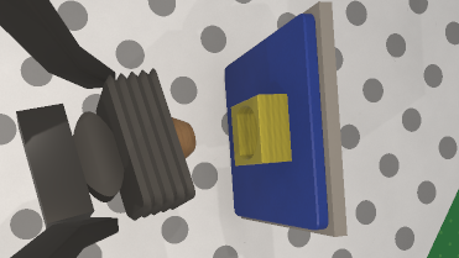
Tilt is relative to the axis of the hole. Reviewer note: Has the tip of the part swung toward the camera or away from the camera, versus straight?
The tip has swung 7° away from the camera.
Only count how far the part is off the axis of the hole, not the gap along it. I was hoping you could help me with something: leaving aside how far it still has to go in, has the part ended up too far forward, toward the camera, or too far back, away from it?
back
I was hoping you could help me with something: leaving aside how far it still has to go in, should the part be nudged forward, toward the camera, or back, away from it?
forward
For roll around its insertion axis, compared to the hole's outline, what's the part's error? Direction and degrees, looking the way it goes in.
Counterclockwise 13°
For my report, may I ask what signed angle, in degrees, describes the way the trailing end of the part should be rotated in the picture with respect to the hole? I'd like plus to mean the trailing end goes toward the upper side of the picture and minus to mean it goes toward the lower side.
+9°
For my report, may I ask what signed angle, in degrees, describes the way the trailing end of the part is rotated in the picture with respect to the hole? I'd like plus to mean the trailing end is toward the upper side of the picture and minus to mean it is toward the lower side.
-9°
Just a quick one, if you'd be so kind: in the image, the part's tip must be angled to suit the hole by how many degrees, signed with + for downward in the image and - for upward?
+9°
